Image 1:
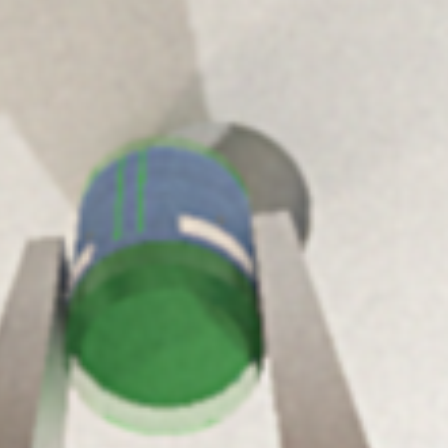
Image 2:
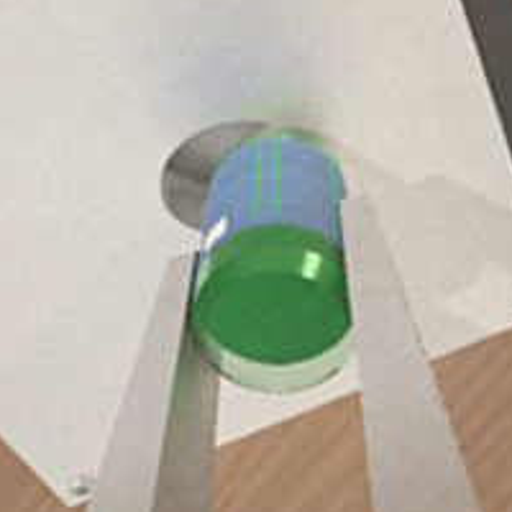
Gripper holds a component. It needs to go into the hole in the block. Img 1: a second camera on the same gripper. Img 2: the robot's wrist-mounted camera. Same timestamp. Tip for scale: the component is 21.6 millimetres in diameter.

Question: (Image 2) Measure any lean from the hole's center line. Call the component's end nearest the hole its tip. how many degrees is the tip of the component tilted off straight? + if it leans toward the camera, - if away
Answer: -14°
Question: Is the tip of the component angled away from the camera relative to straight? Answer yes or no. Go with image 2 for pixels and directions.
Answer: yes
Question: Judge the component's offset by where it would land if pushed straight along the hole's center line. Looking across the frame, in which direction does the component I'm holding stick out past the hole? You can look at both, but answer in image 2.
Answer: To the right.
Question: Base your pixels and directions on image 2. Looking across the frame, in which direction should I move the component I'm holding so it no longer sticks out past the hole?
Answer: To the left.
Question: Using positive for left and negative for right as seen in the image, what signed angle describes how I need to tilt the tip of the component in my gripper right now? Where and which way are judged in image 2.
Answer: 8°
